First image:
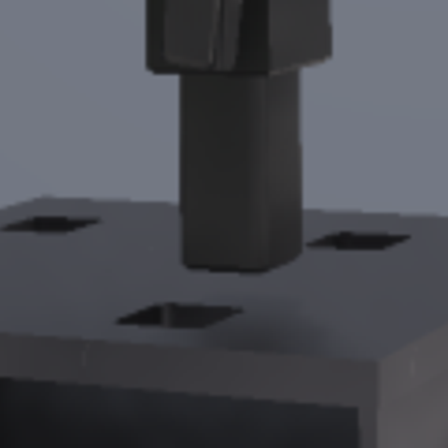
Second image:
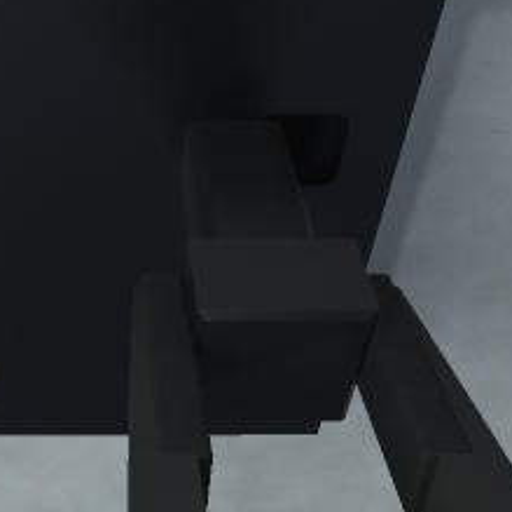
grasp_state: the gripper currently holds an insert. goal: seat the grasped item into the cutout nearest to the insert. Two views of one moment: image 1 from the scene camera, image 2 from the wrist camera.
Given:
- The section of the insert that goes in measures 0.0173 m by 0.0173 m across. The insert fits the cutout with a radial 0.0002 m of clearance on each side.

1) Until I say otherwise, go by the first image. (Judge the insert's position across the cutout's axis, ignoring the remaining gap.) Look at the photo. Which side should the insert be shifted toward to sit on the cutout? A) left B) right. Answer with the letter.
A

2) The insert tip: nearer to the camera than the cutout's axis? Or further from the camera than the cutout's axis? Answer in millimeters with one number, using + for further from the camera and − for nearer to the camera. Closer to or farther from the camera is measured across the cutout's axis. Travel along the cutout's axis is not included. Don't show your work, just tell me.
10.9

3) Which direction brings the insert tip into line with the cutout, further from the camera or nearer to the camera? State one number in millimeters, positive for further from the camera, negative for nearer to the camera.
-10.9

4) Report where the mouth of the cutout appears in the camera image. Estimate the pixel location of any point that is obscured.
(179, 315)

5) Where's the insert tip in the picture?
(242, 264)

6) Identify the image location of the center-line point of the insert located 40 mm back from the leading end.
(239, 31)

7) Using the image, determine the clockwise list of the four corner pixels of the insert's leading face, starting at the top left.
(183, 270), (224, 254), (299, 258), (260, 274)

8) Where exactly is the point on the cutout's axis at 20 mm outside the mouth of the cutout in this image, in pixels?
(178, 194)

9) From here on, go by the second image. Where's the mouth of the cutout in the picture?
(298, 151)

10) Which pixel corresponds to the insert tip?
(229, 153)

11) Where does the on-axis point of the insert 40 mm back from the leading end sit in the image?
(266, 323)

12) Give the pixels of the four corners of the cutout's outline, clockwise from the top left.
(258, 113), (352, 114), (335, 186), (247, 185)

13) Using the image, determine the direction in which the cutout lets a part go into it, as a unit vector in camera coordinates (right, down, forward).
[-0.02, -0.61, 0.79]

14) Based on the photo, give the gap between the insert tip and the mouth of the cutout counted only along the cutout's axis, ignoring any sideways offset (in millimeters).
6.0 mm

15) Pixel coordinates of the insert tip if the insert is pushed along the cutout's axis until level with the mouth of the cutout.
(224, 133)

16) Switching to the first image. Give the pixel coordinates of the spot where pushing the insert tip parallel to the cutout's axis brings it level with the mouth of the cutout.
(242, 299)
